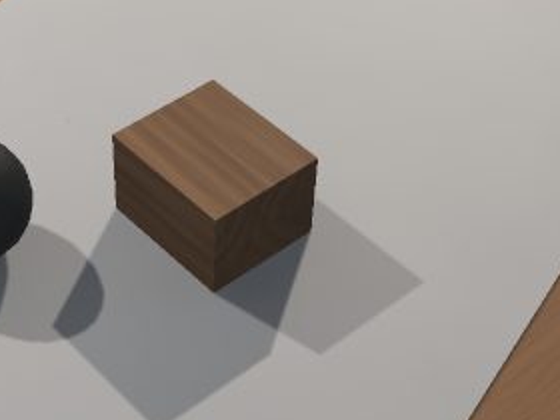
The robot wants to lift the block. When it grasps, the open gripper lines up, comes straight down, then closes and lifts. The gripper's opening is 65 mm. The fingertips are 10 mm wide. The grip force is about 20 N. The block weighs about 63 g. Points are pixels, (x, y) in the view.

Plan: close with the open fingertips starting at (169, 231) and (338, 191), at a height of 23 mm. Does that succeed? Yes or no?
No
